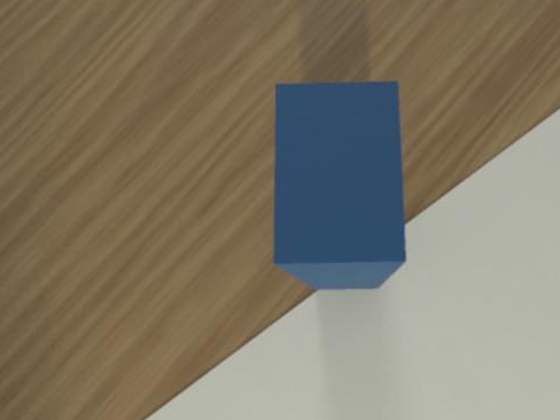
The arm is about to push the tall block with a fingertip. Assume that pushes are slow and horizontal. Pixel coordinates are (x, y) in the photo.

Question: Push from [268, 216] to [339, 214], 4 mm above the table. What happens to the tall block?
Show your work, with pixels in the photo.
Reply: In the photo, it goes mostly right.
The center of mass is at [343, 219]. Projected to the push's height, it's at [345, 242].
The push's line passes above the center of mass.
Pushing right, above the center of mass, turns it clockwise.
Answer: It slides, and turns clockwise by about 25° (seen from above).
